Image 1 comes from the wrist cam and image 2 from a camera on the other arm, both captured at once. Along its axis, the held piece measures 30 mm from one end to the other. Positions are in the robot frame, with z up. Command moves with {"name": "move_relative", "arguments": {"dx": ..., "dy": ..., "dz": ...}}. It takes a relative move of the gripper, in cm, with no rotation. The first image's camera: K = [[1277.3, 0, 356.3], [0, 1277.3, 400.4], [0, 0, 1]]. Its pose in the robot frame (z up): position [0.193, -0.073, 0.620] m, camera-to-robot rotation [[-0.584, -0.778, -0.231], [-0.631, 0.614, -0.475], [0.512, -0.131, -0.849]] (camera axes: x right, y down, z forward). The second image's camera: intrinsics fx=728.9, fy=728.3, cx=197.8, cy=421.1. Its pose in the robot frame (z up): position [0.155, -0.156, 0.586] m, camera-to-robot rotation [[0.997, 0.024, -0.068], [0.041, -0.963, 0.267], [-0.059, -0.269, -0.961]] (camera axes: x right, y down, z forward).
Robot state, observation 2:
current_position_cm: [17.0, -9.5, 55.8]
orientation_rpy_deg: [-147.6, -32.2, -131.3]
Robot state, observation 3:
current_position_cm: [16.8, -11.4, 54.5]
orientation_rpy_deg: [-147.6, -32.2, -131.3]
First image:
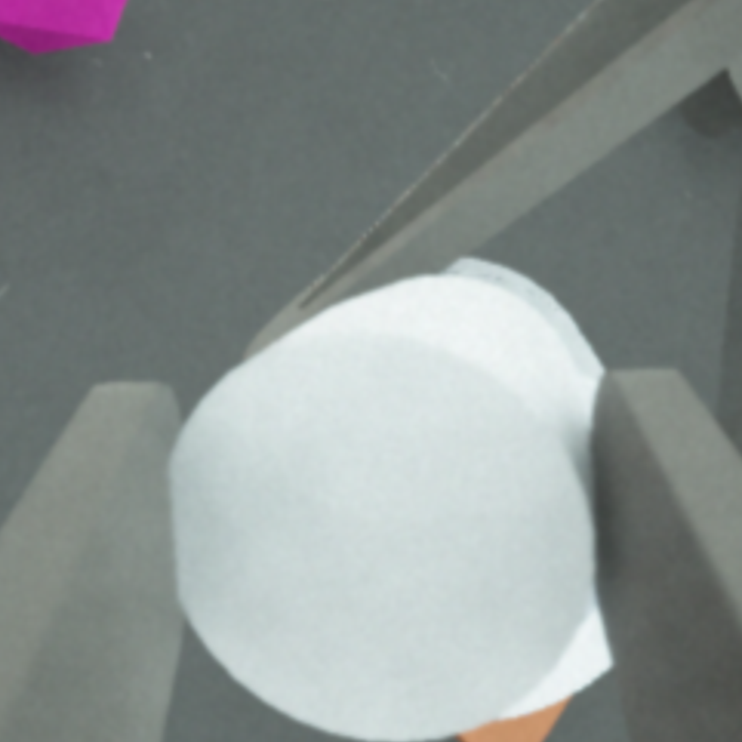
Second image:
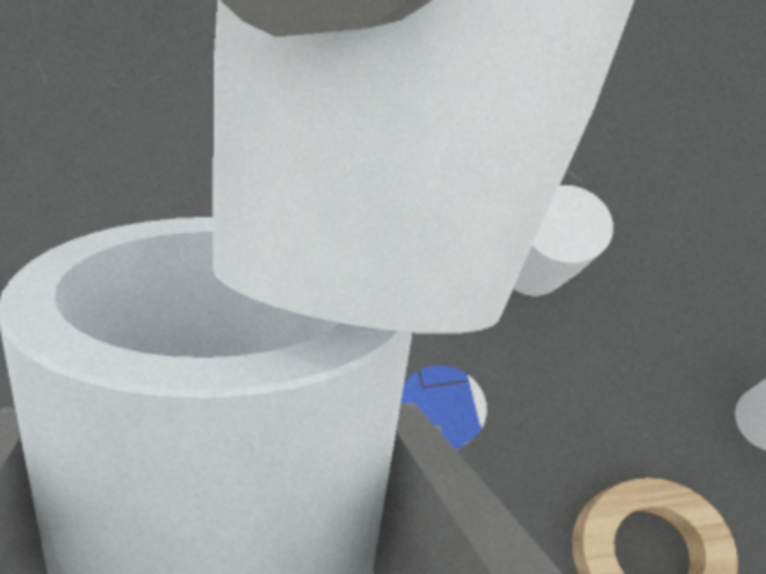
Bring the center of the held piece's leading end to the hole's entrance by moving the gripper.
{"name": "move_relative", "arguments": {"dx": -1.2, "dy": 0.3, "dz": -0.6}}
